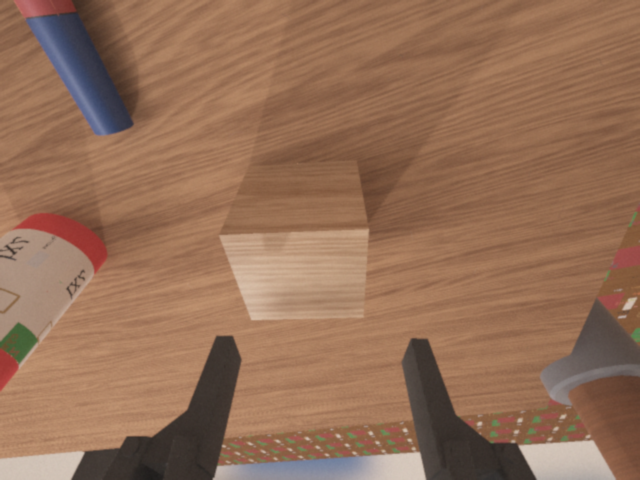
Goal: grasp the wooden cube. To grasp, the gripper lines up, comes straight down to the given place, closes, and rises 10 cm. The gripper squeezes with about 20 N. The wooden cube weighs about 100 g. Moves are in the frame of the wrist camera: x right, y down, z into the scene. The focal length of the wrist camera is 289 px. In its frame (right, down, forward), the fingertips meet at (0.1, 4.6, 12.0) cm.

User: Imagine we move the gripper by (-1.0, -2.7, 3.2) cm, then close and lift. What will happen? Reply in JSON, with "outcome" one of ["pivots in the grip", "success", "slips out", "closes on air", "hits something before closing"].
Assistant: {"outcome": "success"}

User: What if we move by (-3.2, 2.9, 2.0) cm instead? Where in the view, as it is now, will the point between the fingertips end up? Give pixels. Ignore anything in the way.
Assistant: (255, 394)

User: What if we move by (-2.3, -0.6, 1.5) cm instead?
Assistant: (271, 326)

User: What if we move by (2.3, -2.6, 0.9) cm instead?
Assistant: (372, 285)

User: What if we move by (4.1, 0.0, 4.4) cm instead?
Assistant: (393, 320)

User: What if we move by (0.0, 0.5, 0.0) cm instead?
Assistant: (321, 361)

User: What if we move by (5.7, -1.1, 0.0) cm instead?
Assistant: (457, 324)

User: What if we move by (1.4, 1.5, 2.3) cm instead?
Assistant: (349, 362)

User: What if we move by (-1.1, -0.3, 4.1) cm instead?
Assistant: (301, 317)
